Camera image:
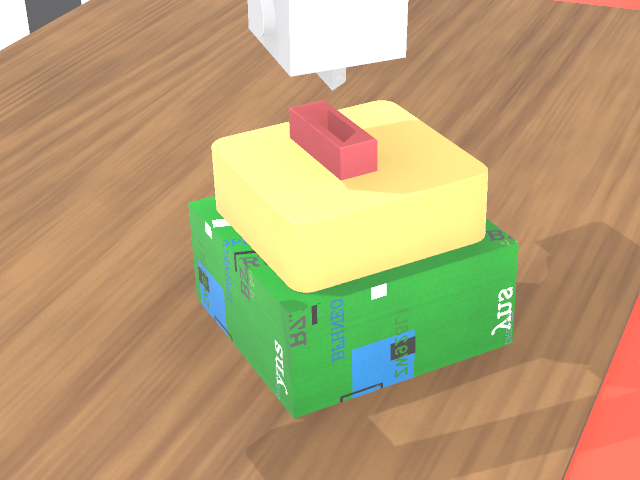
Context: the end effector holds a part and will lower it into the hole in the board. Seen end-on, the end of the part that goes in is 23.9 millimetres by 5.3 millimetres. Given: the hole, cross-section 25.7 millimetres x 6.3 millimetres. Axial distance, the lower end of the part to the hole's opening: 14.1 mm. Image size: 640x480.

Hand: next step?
Swing the part's back end 3° to the far side, pivoting on its lower end. Turn it 6° counterclockwise, as seen from its back end. Move the part 1.4 mm right and 2.0 mm to the near side. Then guide it straight in.

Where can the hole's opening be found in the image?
(331,122)

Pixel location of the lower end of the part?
(325,71)

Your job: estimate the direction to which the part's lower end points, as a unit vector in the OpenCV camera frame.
[0.00, 0.84, 0.54]

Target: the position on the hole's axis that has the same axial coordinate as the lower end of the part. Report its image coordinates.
(330,74)

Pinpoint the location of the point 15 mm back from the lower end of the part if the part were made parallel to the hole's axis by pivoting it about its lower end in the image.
(323,18)

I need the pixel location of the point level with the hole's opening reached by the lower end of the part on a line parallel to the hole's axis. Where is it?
(326,119)
